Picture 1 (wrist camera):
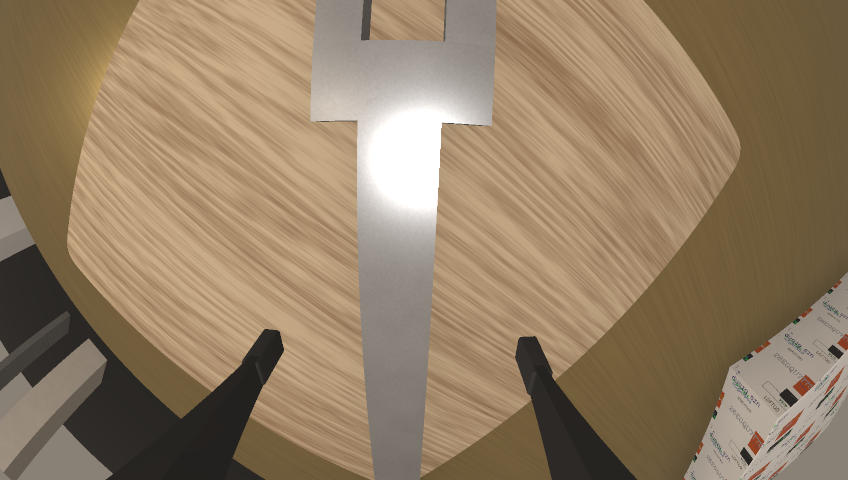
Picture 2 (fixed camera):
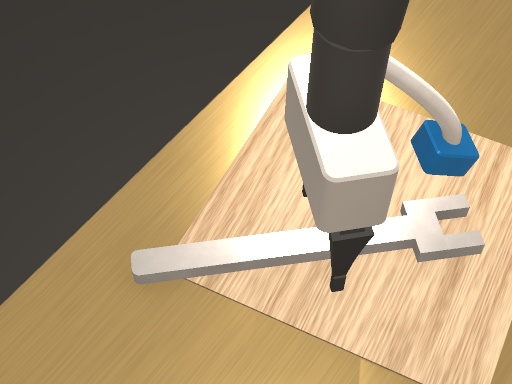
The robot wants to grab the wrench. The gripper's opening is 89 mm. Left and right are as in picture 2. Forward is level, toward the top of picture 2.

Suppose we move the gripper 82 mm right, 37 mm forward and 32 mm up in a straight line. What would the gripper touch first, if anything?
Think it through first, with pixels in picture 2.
Path of the gripper's tip: (321, 238) to (421, 181)
Height above the table: 15 mm to 47 mm
Nothing is in the way.
Answer: Nothing
